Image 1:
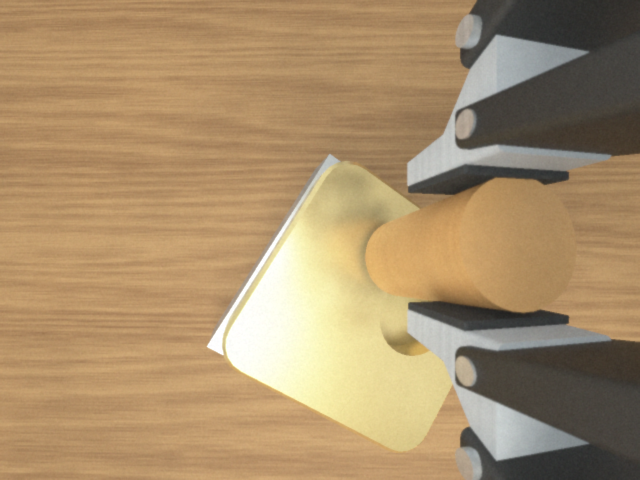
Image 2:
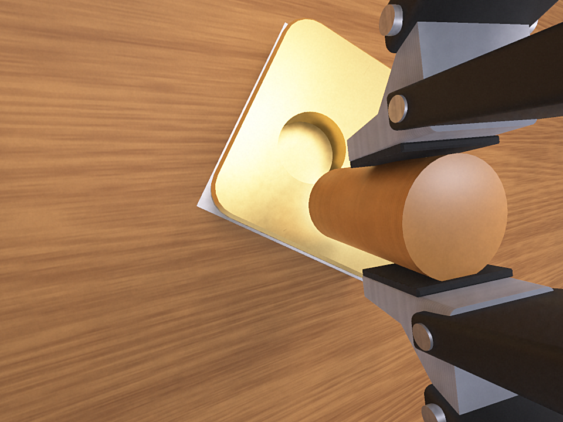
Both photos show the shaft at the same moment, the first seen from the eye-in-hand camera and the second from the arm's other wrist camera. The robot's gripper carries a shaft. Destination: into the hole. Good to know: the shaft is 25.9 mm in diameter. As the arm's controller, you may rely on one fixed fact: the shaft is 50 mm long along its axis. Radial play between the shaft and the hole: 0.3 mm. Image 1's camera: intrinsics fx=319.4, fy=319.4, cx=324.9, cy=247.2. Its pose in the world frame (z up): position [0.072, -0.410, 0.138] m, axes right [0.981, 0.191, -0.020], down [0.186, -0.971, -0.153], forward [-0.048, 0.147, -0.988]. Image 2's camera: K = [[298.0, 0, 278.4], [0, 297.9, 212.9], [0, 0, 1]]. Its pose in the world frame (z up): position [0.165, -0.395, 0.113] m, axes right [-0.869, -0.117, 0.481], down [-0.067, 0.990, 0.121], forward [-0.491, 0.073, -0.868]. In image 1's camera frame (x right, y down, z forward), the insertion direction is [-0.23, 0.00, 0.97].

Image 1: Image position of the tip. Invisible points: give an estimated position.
(401, 257)
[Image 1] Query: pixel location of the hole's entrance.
(414, 318)
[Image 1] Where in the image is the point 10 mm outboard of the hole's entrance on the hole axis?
(430, 325)
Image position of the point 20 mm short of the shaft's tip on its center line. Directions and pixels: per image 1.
(433, 253)
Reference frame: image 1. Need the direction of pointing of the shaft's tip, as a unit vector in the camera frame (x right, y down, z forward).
[-0.21, 0.09, 0.97]
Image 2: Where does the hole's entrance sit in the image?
(312, 147)
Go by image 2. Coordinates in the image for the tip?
(342, 204)
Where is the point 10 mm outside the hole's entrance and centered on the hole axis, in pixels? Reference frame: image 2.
(323, 141)
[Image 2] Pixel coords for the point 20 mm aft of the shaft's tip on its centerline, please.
(373, 208)
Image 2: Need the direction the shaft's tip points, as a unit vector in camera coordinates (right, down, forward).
[-0.26, -0.09, 0.96]
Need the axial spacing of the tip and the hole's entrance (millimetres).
4.0 mm
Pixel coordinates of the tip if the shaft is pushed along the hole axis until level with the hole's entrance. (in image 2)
(337, 204)
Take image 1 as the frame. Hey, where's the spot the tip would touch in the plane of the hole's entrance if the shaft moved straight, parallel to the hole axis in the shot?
(396, 257)
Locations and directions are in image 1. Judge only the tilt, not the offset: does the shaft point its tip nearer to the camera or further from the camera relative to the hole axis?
further
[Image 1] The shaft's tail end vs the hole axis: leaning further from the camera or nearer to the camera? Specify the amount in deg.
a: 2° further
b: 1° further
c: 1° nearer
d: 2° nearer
d
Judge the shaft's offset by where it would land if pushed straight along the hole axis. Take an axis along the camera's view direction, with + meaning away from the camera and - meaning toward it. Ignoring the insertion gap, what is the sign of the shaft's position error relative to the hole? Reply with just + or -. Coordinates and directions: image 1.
-
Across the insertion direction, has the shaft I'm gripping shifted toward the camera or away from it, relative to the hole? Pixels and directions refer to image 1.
It has shifted toward the camera.
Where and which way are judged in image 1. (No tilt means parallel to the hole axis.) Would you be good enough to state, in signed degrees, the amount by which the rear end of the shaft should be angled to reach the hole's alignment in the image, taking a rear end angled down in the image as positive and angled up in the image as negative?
+5°
